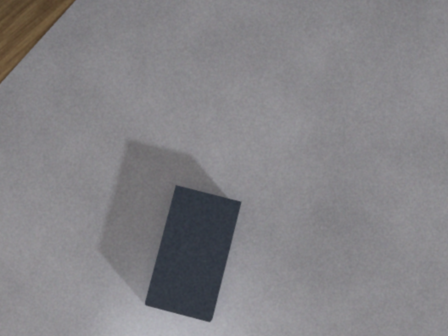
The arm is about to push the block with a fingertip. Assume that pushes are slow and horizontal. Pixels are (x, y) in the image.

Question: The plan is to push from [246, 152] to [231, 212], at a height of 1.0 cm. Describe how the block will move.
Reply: It slides, and turns clockwise by about 10° (seen from above).
